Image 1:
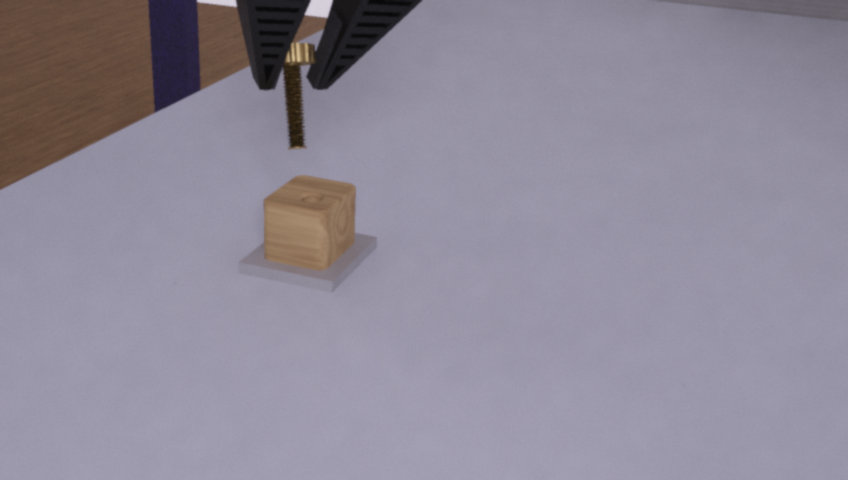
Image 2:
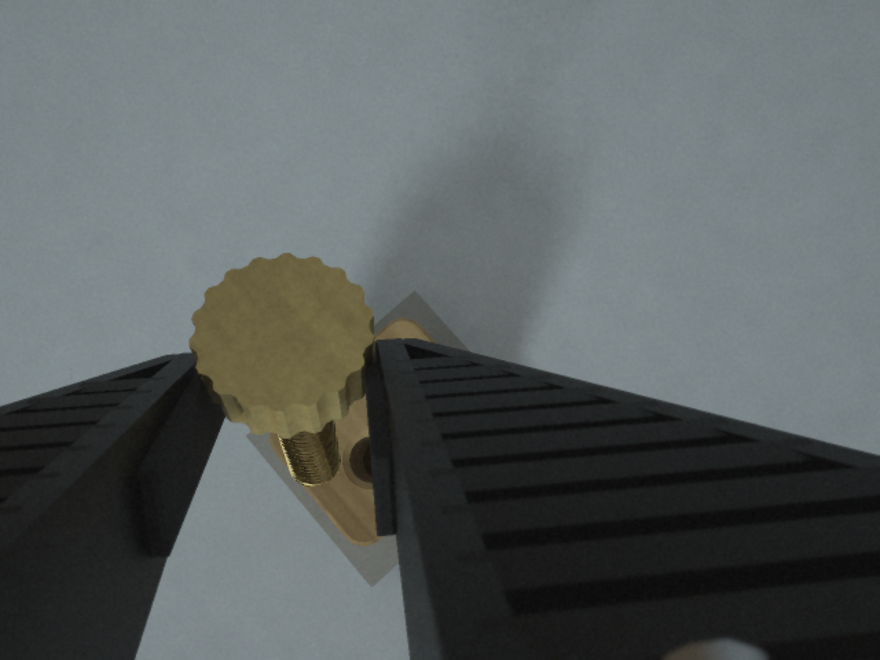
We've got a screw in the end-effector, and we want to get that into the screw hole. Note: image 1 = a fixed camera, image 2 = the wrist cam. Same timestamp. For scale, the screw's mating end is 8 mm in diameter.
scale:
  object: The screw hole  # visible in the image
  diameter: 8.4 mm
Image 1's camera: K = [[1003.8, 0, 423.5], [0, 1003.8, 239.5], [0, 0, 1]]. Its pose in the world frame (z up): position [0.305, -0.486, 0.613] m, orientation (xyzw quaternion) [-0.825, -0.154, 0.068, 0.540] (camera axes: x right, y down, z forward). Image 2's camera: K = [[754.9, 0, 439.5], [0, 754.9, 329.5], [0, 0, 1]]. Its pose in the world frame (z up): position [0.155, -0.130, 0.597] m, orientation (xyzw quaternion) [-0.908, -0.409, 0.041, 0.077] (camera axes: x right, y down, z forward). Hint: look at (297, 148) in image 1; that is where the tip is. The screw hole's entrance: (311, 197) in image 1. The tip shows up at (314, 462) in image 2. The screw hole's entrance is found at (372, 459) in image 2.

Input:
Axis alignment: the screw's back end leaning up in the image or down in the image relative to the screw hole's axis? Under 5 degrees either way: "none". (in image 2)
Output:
up

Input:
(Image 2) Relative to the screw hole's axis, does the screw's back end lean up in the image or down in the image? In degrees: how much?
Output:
20.3 degrees up

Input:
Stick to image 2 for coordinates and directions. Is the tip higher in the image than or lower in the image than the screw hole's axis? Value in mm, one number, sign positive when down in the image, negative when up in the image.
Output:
0.5

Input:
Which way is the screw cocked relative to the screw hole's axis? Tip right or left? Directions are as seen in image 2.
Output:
left

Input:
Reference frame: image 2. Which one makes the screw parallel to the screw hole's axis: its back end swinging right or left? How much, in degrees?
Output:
4.0 degrees left

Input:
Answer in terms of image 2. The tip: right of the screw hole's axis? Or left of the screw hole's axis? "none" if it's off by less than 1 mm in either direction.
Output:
left

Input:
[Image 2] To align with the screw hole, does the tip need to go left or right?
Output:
right
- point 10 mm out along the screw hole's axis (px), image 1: (311, 174)
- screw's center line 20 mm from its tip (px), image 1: (293, 97)
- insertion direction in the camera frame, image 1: [-0.05, 0.91, 0.41]
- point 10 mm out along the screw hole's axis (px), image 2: (366, 459)
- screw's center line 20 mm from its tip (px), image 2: (301, 407)
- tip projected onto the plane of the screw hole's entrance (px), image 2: (335, 462)
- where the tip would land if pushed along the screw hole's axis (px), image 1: (297, 200)
